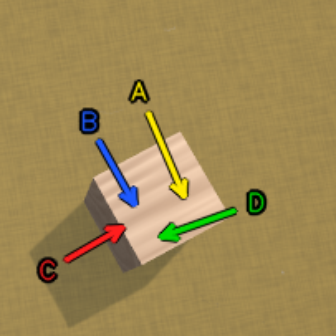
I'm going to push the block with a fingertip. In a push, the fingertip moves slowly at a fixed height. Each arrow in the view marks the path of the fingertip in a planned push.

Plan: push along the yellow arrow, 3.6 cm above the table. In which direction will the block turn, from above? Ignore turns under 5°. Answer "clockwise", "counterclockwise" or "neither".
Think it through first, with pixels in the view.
The push goes from (148, 113) to (183, 195).
In the view, it goes mostly down.
The center of mass is at (149, 208).
The push's line passes right of the center of mass.
Pushing down, right of the center of mass, turns it clockwise.
Answer: clockwise
